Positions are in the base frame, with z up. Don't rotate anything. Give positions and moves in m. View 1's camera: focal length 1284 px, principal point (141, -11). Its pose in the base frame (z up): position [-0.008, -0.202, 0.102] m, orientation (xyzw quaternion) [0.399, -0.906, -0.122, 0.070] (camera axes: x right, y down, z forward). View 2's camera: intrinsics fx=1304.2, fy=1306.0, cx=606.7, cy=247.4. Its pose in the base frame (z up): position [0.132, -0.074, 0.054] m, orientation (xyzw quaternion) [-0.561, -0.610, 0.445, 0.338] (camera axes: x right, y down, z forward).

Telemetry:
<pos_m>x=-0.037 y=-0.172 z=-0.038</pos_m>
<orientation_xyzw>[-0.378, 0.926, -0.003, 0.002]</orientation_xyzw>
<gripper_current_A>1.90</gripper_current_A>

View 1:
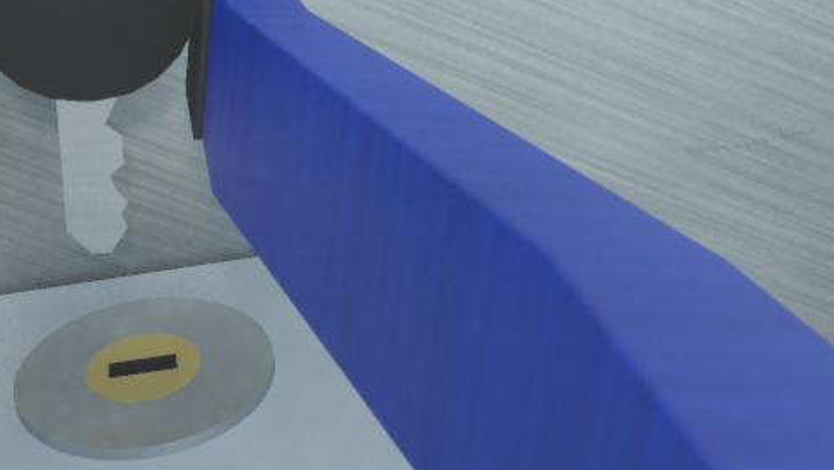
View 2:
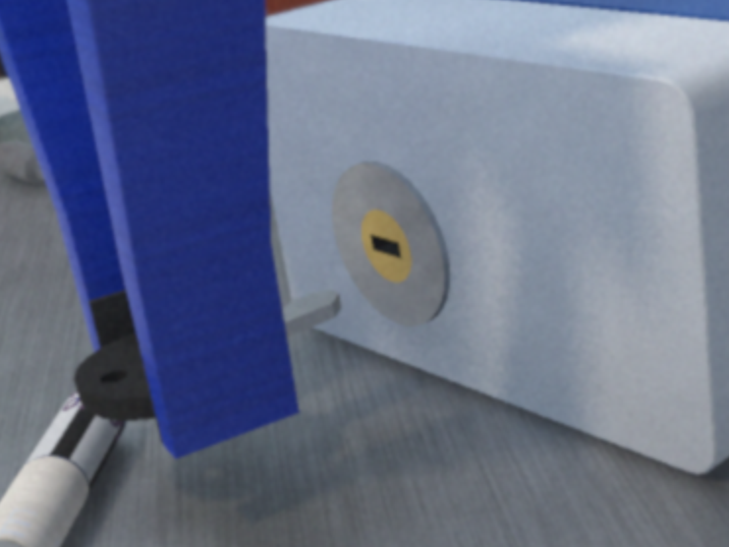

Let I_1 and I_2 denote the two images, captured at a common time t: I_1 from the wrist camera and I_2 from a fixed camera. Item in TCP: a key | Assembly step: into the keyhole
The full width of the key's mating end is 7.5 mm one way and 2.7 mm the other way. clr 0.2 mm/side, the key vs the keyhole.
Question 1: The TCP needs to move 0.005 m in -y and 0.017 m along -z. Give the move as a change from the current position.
x=0.000 y=-0.005 z=-0.017
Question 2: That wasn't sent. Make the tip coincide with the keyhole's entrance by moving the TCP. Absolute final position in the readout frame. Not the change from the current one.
x=-0.050 y=-0.167 z=-0.034
